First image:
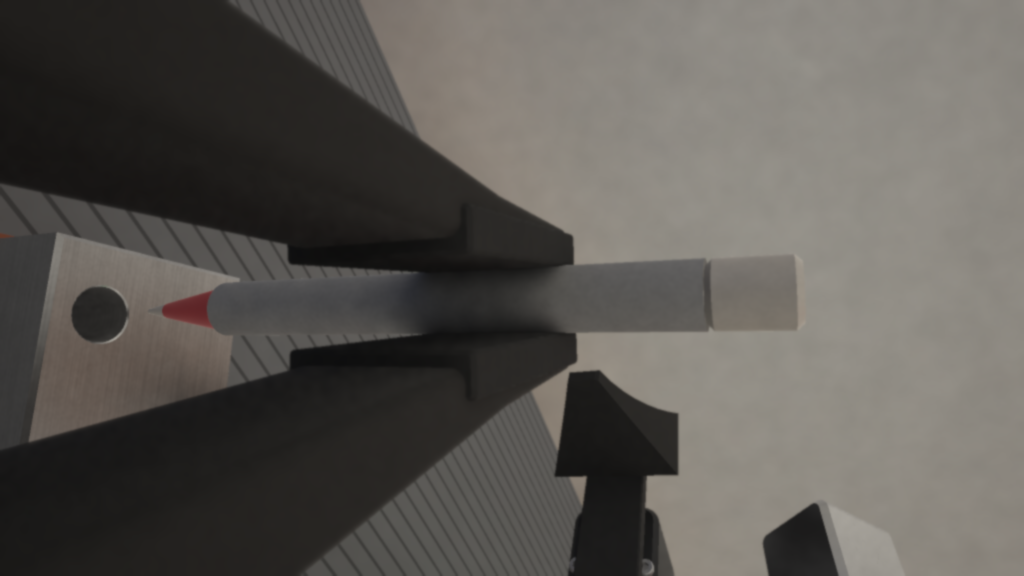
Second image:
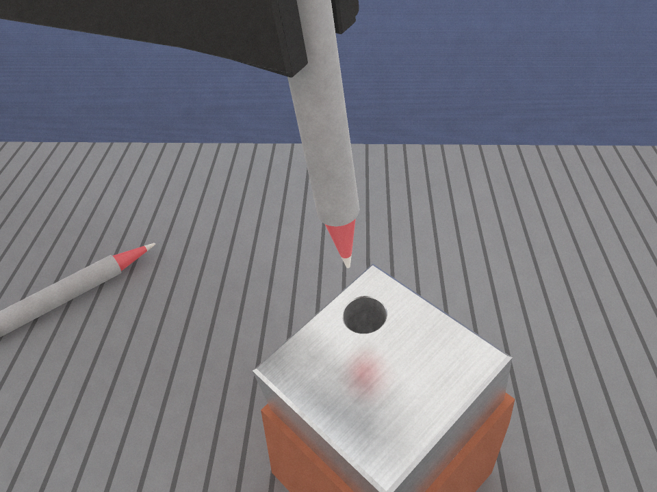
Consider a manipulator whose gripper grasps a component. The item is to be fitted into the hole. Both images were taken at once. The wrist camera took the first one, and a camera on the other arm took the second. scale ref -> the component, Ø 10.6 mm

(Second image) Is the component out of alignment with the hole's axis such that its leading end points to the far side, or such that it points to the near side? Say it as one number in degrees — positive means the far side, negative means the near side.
0.0
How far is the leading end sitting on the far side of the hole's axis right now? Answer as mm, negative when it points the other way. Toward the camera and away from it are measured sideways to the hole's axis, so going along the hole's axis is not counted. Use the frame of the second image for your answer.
2.6
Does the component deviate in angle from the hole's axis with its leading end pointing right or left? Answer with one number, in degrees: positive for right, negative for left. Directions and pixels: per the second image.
0.0
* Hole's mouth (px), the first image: (101, 314)
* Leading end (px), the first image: (149, 311)
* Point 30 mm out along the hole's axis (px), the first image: (197, 311)
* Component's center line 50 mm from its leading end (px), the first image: (343, 305)
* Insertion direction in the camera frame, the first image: [-0.92, 0.04, 0.38]
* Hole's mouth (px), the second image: (364, 314)
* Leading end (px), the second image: (348, 266)
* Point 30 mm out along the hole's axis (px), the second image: (354, 249)
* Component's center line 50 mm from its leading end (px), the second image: (322, 120)
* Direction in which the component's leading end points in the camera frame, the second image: [0.14, 0.65, 0.75]
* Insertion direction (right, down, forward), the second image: [0.14, 0.65, 0.75]
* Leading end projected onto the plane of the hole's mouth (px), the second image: (355, 308)
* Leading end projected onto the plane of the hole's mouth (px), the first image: (86, 313)
